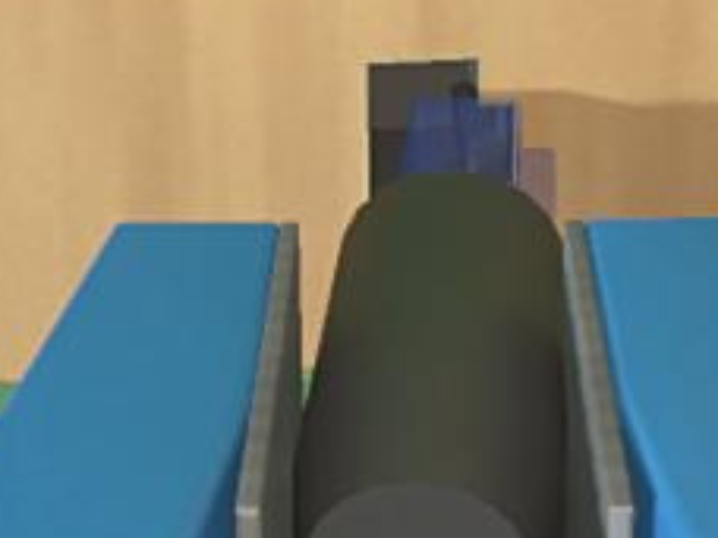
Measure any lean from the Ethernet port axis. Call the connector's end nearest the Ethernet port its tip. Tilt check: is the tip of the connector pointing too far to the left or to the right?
right

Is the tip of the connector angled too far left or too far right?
Too far right

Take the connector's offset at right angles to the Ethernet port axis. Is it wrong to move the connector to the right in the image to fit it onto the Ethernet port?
Yes

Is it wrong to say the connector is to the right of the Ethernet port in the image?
No

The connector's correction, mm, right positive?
-2 mm

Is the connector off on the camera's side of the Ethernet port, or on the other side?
the other side

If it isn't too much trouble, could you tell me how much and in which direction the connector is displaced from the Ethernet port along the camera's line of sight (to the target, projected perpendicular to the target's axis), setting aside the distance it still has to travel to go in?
2 mm away from the camera

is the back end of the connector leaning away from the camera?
no

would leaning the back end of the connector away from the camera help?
yes
